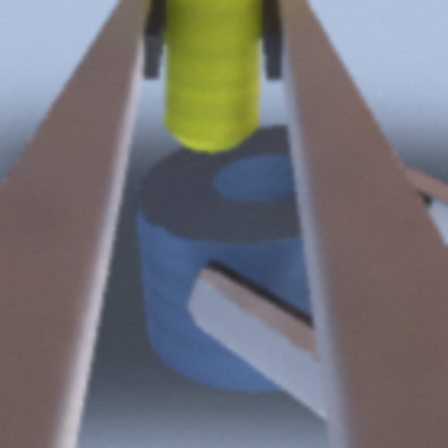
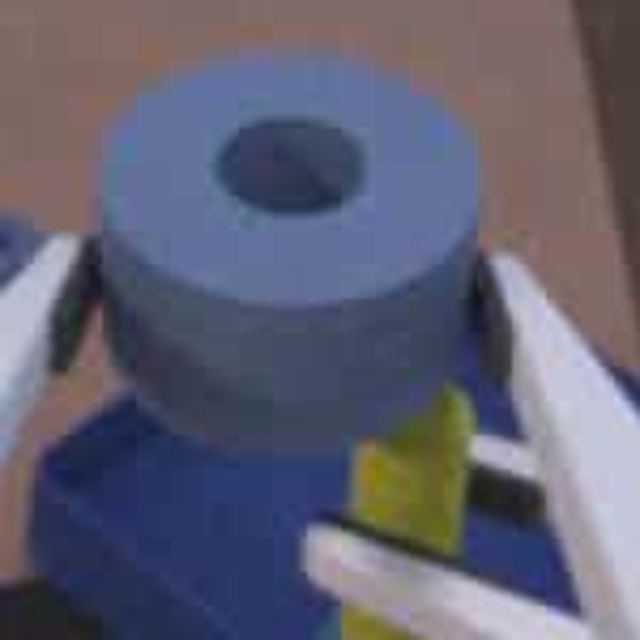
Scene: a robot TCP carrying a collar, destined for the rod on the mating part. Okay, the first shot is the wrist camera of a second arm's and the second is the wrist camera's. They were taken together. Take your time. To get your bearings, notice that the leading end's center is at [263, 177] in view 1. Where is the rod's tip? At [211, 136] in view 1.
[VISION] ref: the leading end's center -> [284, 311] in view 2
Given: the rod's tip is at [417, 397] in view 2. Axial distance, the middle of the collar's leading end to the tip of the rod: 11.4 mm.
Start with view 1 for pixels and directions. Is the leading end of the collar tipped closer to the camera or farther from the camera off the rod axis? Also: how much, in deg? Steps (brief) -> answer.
Leading end at [263, 177]
10 mm back along its center line: [270, 249]
If it were straight, that would be at [261, 248]
The difference has a component of 1.9 px closer to the camera
At about 4.18 px/mm, that's 1.9 / 4.18 = 0.5 mm
Its tail end leans asin(0.5 / 10) = 3° that way, so its leading end points farther from the camera
=> Farther, 3 degrees
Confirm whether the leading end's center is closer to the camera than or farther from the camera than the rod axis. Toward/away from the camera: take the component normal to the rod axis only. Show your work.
View 1: leading end at [263, 177], rod at [211, 136]
View 2: leading end at [284, 311], rod at [417, 397]
Let g be the gap along the axis, d the offset away from view 1's camera, and s the offset to the right in view 1
s ≈ 6.8 mm
In view 1 it looks 5.1 mm out along the axis: 0.9 g - 0.43 d + 0.01 s = 5.1
In view 2 it looks -13.5 mm across the axis (right is positive): -0.97 d - 0.26 s = -13.5
Solving: g = 11.4 mm, d = 12.1 mm
=> Farther
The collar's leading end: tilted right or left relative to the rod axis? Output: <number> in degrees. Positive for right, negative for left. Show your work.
Leading end at [263, 177]
10 mm back along its center line: [270, 249]
If it were straight, that would be at [261, 248]
The difference has a component of 8.4 px right
At about 7.42 px/mm, that's 8.4 / 7.42 = 1.1 mm
Its tail end leans asin(1.1 / 10) = 6° that way, so its leading end points left
=> -6
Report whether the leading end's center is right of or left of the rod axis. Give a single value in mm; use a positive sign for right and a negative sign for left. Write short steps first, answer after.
Leading end at [263, 177], rod at [211, 136]
Gap along the axis ≈ 11.4 mm
Pushed straight on, it lands at [266, 95]
Its miss has a component of 53.6 px right
Scale that way ≈ 7.85 px/mm
Offset = 53.6 / 7.85 = 6.8 mm
=> 6.8
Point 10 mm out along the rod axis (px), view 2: [425, 316]
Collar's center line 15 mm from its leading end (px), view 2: [290, 191]
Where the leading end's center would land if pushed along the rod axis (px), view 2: [279, 405]
